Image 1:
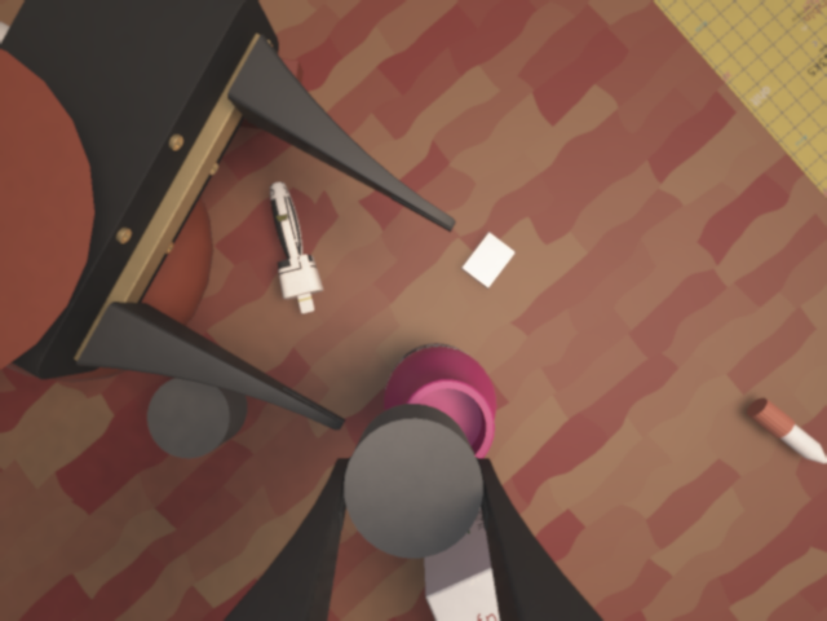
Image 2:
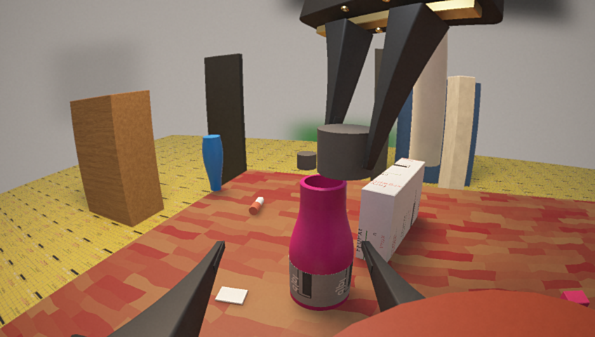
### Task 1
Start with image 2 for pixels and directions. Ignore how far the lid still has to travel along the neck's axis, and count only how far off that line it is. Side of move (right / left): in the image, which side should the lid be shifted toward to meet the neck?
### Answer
Left
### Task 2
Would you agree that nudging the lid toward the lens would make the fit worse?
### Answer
Yes
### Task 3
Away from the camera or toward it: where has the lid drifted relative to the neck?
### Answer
Toward it
